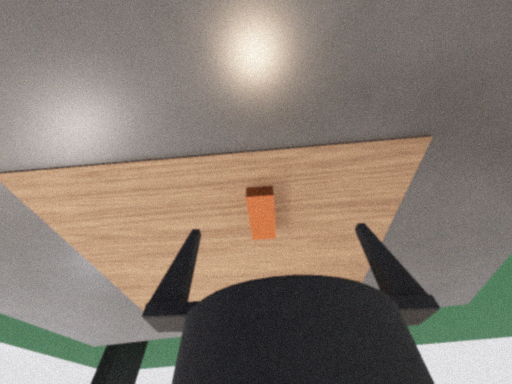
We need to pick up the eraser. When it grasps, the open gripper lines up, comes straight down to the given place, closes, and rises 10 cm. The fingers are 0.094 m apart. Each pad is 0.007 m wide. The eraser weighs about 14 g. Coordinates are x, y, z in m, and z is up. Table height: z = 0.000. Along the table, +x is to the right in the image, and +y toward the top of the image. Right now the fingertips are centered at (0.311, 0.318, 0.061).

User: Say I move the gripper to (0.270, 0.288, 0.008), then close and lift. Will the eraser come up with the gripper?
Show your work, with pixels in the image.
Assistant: Open fingertips: (170, 205) and (277, 201)
Their height above the table: 0.008 m
Way in: clear.
The fingers overlap it by 0.005 m from their tips.
They meet a corner or a slope.
That's too steep for friction to hold.
Answer: No.

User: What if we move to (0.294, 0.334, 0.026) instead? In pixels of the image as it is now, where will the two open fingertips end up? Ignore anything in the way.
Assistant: (181, 175) and (319, 170)

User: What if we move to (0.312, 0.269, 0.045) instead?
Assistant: (216, 253) and (332, 249)
